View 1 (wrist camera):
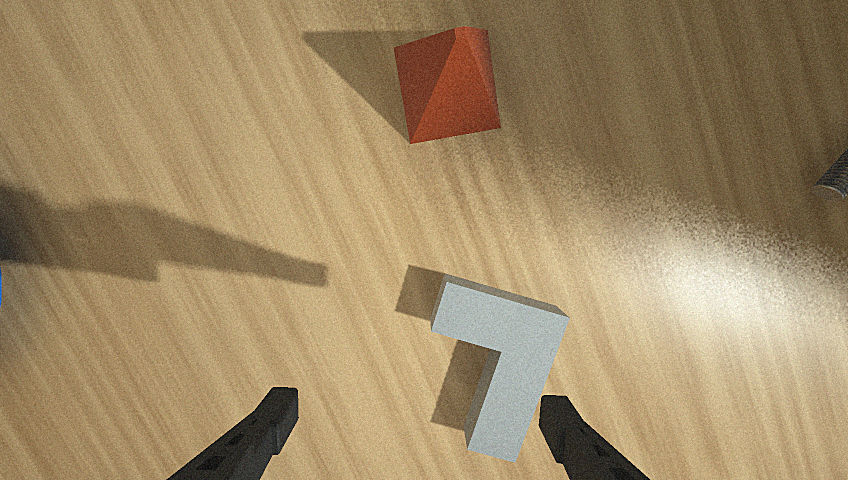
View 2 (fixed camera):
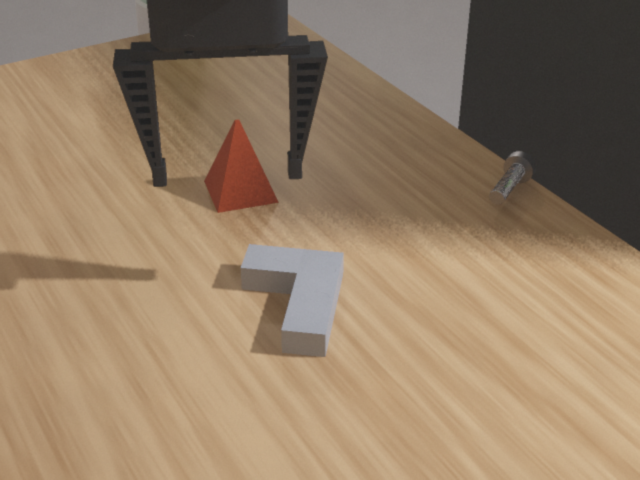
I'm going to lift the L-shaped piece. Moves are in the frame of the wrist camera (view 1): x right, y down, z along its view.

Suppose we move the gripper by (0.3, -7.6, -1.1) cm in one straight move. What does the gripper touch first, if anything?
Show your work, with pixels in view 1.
Path of the gripper's tip: (419, 407) to (430, 143)
Height above the table: 8.1 cm to 8.1 cm
Nothing is in the way.
Answer: Nothing
